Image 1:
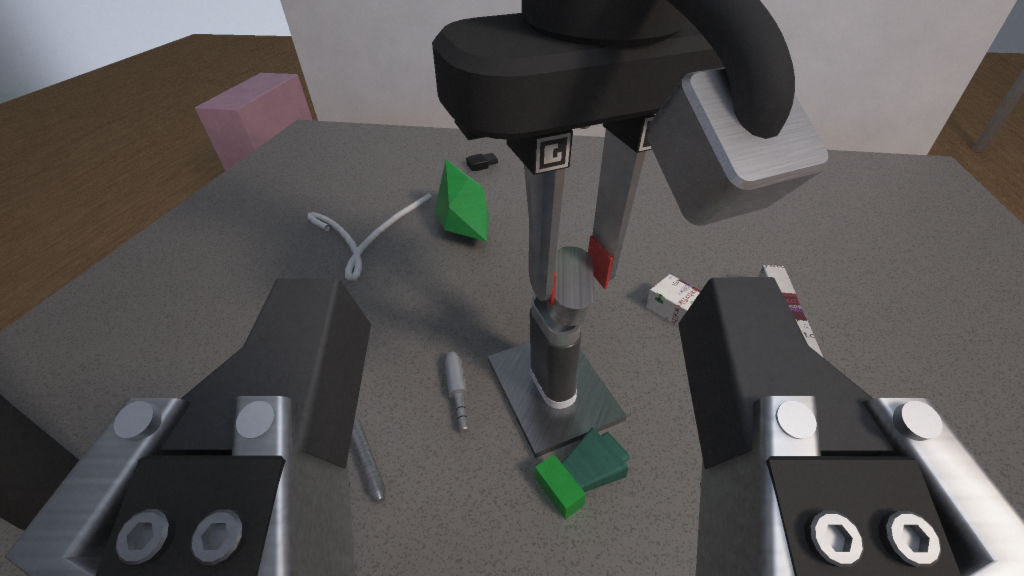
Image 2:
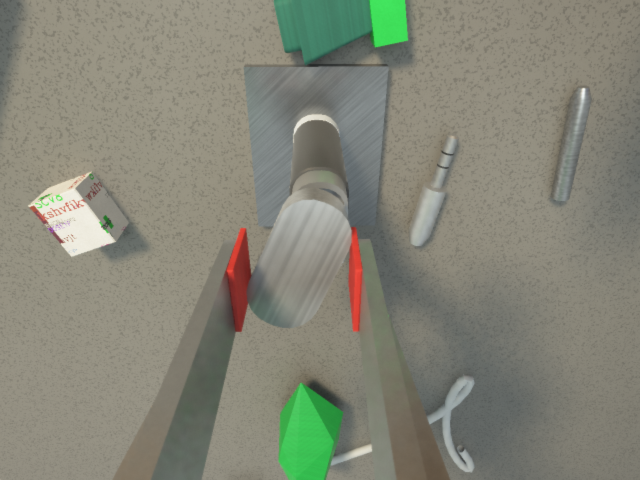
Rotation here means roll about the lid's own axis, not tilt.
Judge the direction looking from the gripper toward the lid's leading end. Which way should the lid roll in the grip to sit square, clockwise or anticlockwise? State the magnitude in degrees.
Anticlockwise, 26 degrees
